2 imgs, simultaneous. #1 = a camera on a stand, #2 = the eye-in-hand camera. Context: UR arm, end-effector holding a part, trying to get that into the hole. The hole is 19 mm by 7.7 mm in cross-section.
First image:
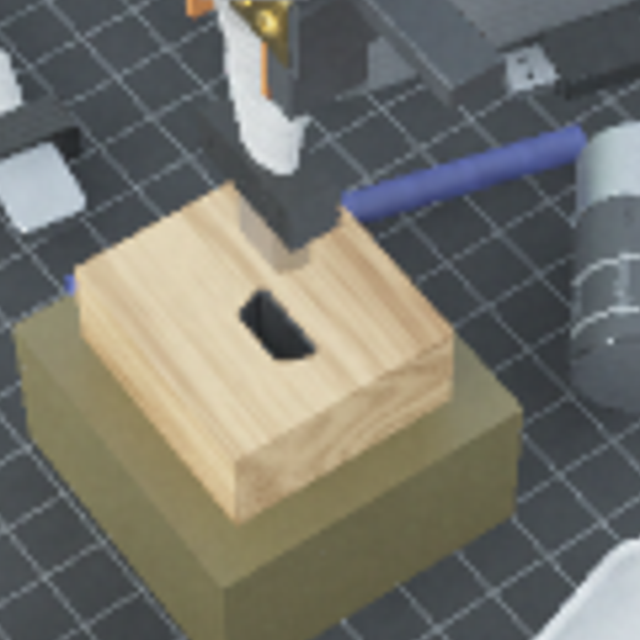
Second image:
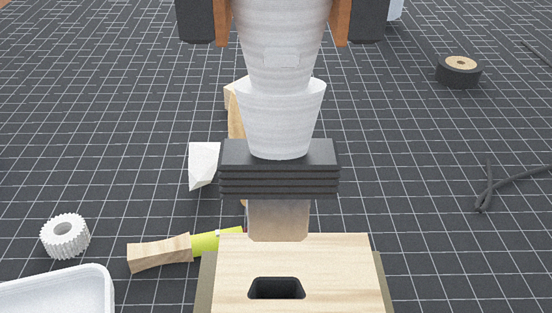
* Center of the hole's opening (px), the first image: (274, 328)
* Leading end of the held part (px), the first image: (271, 248)
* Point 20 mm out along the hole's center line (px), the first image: (272, 273)
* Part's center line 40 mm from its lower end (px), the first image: (268, 125)
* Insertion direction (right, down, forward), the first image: [0.00, 0.53, 0.85]
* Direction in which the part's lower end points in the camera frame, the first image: [0.00, 0.52, 0.85]
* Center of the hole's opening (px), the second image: (276, 287)
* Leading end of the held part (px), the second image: (277, 234)
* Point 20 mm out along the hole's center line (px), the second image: (277, 252)
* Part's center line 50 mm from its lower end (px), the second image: (279, 96)
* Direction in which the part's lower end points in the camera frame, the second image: [0.00, 0.78, 0.62]
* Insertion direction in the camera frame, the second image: [0.00, 0.78, 0.62]
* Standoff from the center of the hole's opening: 28.6 mm
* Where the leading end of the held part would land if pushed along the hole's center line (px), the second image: (276, 287)
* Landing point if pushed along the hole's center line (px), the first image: (274, 328)
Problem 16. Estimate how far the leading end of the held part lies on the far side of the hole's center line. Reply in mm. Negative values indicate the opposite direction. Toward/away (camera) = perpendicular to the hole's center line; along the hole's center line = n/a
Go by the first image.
0.0
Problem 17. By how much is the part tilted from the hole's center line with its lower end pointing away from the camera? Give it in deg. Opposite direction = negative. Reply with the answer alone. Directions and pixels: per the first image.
0
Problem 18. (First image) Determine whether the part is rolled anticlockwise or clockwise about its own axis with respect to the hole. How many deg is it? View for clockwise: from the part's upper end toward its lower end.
0 degrees
